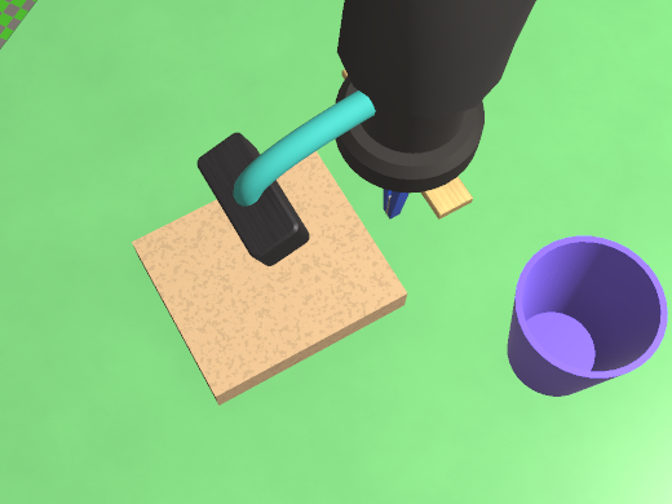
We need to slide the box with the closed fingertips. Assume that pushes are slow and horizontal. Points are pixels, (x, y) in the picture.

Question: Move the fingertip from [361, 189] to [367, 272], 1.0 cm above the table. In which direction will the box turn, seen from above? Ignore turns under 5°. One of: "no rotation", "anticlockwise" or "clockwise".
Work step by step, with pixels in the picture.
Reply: In the picture, it goes mostly down.
The center of mass is at [268, 273].
The push's line passes right of the center of mass.
Pushing down, right of the center of mass, turns it clockwise.
Answer: clockwise
